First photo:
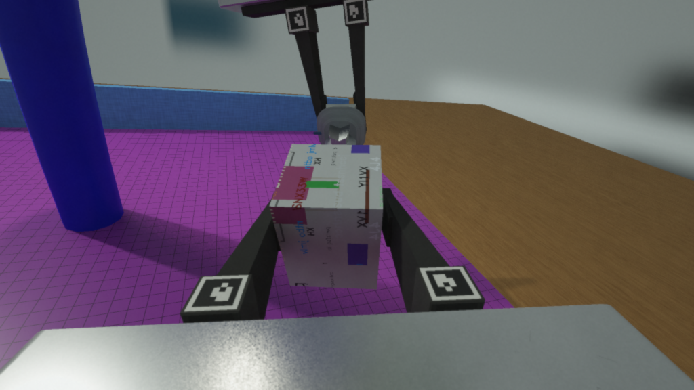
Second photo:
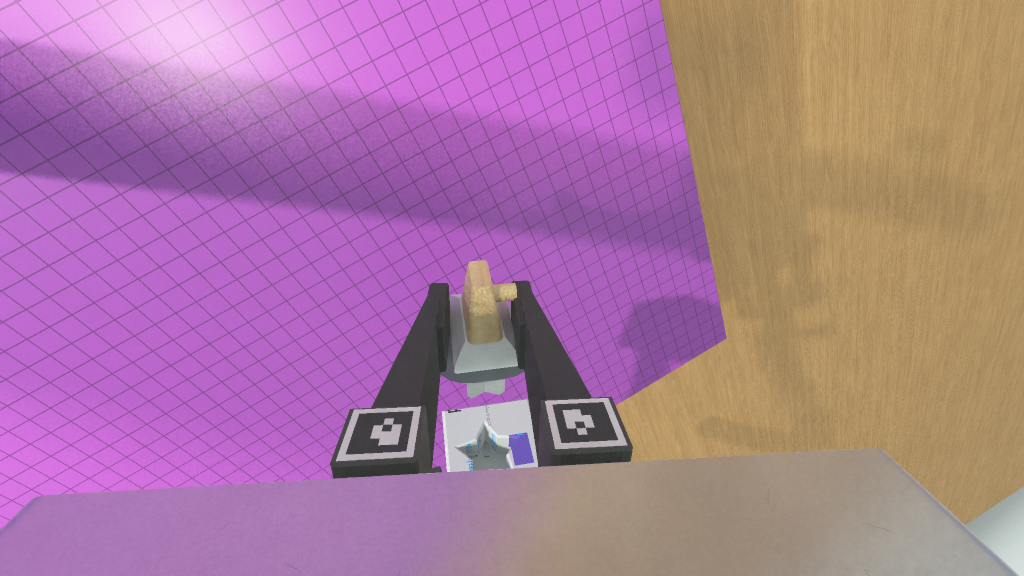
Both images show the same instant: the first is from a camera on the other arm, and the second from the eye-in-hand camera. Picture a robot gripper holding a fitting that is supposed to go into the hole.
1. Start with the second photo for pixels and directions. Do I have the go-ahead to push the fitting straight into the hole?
Not yet. Shift the fitting 2.1 mm right and 3.4 mm closer to the camera. Then push it straight in.
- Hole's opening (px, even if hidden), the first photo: [334, 188]
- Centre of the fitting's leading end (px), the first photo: [338, 147]
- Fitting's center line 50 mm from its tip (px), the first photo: [343, 118]
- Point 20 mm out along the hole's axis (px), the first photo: [336, 170]
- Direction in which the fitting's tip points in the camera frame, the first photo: [-0.06, 0.65, -0.75]
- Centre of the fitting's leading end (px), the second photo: [483, 381]
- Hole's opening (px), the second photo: [489, 451]
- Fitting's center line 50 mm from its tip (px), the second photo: [480, 300]
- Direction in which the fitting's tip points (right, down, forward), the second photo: [-0.02, 0.76, 0.65]
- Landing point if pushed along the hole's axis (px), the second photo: [485, 445]
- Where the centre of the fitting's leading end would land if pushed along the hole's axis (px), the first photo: [332, 192]
